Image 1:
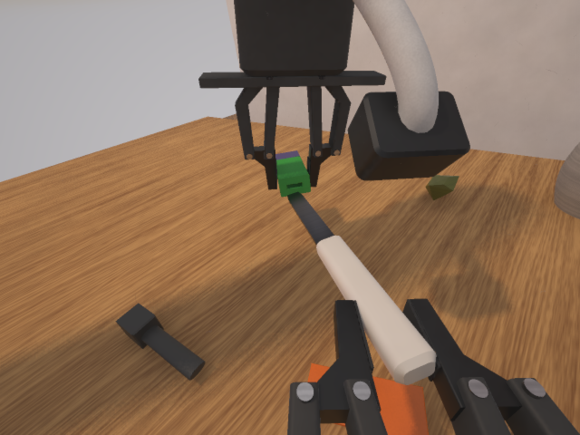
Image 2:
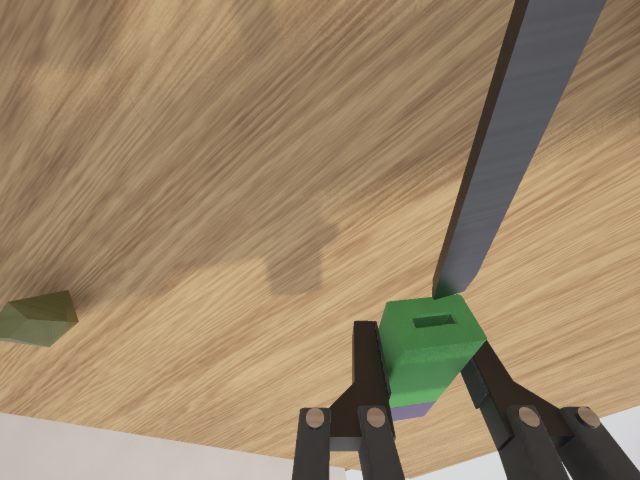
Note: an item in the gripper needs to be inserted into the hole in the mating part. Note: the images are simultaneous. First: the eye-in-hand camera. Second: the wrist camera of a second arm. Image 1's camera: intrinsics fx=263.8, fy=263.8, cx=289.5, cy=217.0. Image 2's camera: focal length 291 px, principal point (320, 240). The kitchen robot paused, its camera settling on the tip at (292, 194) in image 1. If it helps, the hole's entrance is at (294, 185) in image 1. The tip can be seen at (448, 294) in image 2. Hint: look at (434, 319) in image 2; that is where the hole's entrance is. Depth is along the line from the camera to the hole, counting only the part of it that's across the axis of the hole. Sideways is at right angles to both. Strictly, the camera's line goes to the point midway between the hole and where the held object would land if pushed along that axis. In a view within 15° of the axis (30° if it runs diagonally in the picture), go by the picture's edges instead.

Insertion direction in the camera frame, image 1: [-0.12, -0.51, 0.85]

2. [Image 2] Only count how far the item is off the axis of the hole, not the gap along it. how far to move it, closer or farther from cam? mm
closer, 4.4 mm

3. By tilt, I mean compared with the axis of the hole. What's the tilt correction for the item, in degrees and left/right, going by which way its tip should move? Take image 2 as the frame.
4° left

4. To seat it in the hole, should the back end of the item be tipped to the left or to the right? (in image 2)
right
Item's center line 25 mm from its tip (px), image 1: (301, 207)

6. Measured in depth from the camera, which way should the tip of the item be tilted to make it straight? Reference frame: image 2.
Toward the camera

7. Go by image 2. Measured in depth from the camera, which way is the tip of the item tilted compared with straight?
Away from the camera
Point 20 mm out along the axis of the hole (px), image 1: (298, 197)
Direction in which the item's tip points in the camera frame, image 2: [0.10, 0.69, 0.72]
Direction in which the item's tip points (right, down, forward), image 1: [-0.25, -0.44, 0.87]
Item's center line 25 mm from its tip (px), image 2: (472, 230)
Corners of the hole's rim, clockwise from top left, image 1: (287, 185), (302, 182), (302, 186), (287, 188)
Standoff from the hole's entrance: 7.6 mm
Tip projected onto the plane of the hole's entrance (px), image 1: (291, 189)

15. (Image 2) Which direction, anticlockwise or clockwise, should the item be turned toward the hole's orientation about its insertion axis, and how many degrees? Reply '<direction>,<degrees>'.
clockwise,6

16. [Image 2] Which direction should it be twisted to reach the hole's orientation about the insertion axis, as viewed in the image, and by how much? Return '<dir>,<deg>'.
clockwise,6
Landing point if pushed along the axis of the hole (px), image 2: (439, 309)
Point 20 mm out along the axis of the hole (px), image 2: (458, 274)

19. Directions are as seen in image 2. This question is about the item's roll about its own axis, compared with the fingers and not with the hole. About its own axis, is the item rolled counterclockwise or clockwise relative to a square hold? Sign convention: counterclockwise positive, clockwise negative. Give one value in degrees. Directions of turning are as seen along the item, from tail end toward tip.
14

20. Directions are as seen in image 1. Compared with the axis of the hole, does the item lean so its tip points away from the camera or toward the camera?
Away
